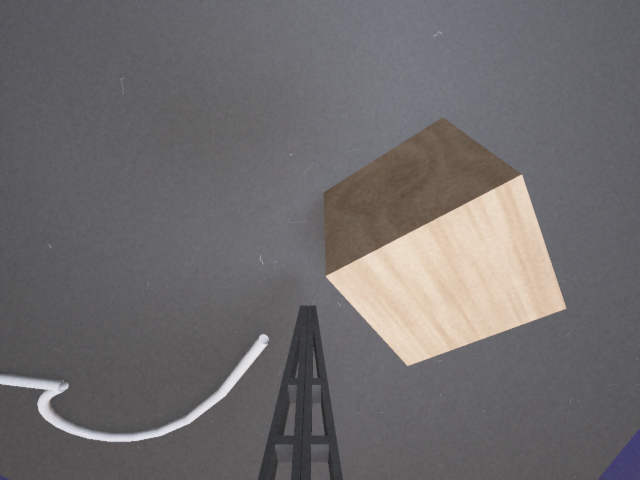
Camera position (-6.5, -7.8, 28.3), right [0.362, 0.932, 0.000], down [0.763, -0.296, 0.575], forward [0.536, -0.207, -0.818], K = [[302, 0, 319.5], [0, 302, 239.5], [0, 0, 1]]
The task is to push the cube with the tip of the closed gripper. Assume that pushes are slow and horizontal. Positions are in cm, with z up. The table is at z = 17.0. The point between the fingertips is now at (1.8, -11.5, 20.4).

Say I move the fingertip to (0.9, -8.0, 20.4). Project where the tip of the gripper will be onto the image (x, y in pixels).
(391, 274)

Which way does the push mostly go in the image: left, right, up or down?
right

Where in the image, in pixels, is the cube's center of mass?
(425, 240)

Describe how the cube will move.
It slides along with almost no turn.

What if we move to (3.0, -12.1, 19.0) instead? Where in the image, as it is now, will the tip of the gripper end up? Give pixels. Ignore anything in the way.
(307, 311)

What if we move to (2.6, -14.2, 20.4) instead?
(258, 342)

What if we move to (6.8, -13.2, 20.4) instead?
(316, 388)
